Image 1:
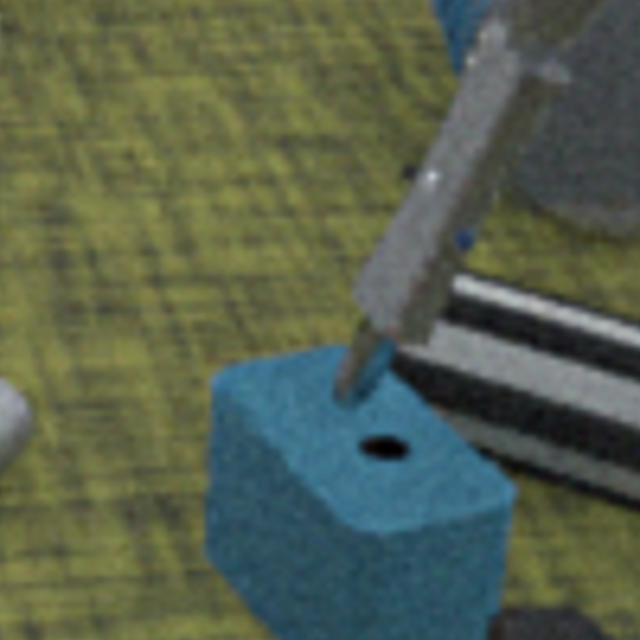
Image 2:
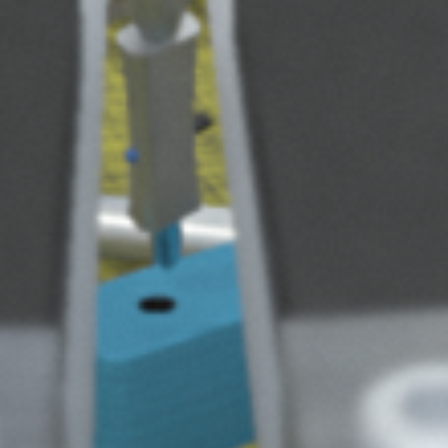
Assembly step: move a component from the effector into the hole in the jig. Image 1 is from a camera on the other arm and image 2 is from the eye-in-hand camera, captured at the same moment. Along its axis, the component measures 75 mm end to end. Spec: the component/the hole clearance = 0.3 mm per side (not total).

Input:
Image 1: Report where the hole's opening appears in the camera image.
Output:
(385, 447)
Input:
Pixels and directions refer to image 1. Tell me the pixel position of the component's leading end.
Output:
(342, 405)
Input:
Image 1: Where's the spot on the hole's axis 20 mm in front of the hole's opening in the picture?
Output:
(406, 227)
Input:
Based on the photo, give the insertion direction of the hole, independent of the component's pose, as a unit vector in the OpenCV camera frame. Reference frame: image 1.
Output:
[-0.04, 0.80, 0.60]
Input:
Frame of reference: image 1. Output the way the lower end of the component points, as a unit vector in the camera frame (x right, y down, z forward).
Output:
[-0.38, 0.72, 0.58]
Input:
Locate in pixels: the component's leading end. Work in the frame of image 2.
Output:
(167, 265)
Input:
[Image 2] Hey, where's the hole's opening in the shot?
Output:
(156, 304)
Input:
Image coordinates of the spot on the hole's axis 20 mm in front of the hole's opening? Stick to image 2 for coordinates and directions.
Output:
(150, 140)
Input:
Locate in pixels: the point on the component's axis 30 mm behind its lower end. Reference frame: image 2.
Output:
(159, 64)
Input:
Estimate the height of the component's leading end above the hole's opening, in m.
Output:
0.0028 m
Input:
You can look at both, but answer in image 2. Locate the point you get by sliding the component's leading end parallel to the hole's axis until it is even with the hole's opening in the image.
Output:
(167, 287)
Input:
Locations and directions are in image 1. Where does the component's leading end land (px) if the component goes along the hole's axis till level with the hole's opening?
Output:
(339, 435)
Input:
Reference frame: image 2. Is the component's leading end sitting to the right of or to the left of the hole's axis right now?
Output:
right
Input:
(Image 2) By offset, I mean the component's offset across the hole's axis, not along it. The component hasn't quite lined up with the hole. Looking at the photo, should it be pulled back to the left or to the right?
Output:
It should be pulled back to the left.
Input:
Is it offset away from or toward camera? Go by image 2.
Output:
Away
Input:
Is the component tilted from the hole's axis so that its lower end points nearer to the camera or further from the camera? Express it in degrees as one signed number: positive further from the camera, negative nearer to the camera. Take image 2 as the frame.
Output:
20
